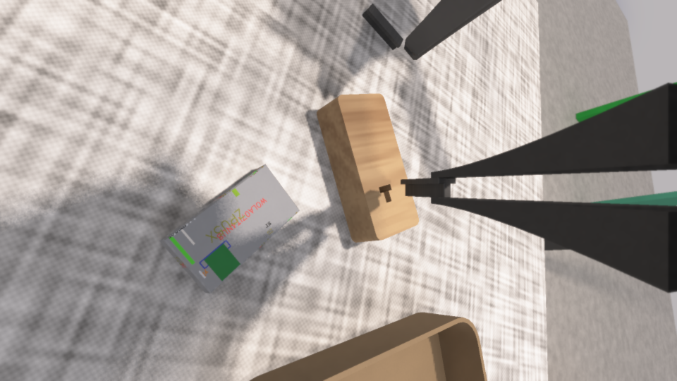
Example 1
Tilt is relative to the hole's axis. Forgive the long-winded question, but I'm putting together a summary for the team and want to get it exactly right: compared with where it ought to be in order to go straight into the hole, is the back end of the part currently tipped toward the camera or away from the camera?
Toward
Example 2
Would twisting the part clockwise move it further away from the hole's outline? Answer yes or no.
Yes
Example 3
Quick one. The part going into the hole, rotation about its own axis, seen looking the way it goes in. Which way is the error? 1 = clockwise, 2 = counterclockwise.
1
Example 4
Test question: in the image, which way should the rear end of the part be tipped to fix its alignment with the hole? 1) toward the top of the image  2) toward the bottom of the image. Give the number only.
1
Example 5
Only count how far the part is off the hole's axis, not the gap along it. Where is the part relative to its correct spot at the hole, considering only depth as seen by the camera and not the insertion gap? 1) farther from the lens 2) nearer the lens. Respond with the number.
2
